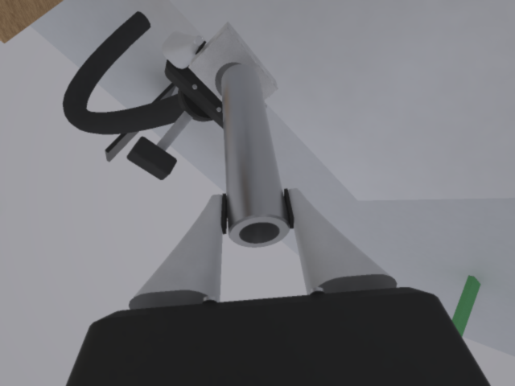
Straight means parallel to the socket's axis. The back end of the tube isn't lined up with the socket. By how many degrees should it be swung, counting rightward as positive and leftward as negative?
-3°

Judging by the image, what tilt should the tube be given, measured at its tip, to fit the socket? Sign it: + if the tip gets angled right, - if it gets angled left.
3°

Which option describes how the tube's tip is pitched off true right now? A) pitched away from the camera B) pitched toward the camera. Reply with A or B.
B

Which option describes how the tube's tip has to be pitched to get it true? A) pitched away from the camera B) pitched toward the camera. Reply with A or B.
A

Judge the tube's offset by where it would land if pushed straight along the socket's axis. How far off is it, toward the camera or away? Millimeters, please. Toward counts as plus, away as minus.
+4.7 mm

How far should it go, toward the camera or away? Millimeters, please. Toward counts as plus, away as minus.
-4.7 mm

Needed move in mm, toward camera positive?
-4.7 mm

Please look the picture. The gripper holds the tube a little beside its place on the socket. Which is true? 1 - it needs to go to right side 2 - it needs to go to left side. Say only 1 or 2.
2

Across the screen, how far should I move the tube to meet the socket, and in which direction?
5.3 mm to the left
